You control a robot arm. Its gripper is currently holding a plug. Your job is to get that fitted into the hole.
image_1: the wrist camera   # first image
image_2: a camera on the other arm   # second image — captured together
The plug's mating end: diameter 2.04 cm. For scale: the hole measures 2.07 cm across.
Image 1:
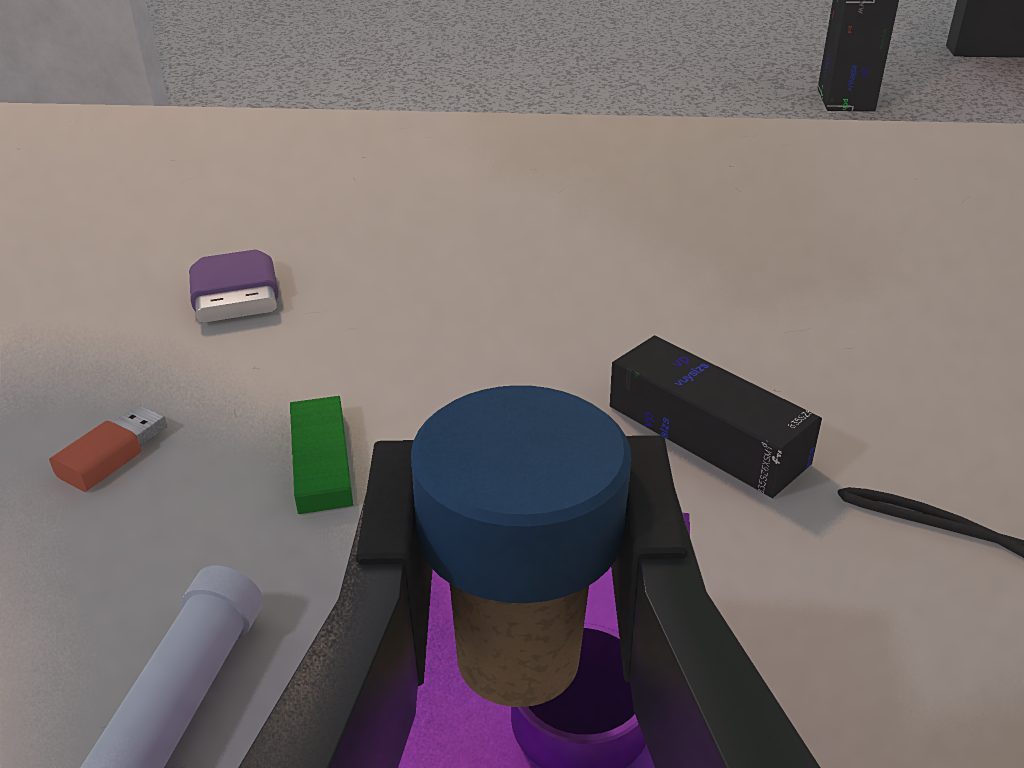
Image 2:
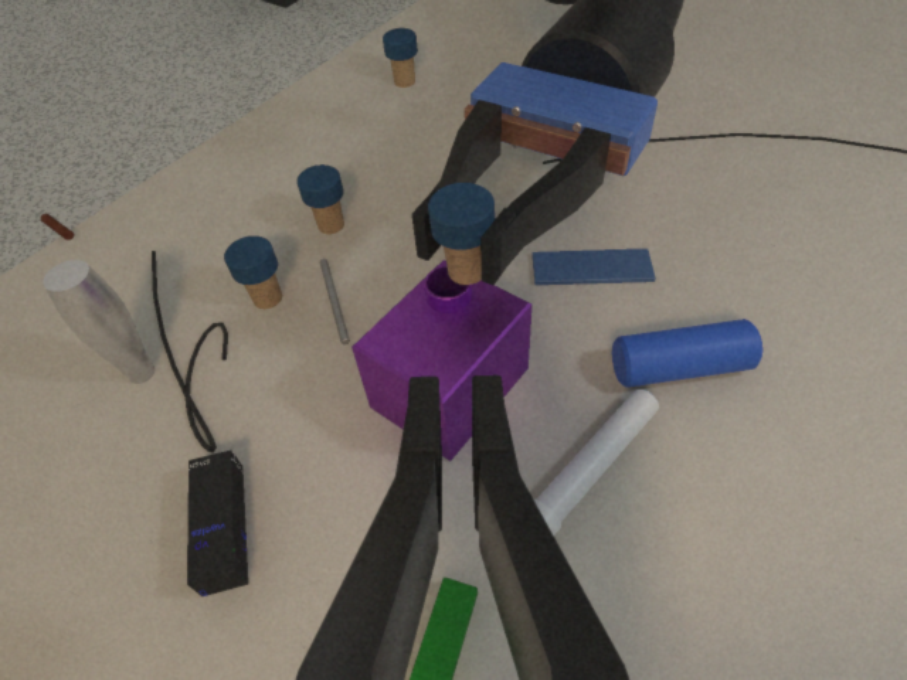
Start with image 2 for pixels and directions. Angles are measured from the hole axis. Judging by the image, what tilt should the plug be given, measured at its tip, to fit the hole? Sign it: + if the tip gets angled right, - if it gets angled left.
-2°

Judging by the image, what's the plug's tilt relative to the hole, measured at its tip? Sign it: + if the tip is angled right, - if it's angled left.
2°

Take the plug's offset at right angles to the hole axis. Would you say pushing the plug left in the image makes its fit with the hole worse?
No

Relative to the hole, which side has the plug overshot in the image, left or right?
Right

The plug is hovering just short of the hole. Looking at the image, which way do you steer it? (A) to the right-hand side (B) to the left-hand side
B

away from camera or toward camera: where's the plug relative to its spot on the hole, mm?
toward camera, 3.1 mm
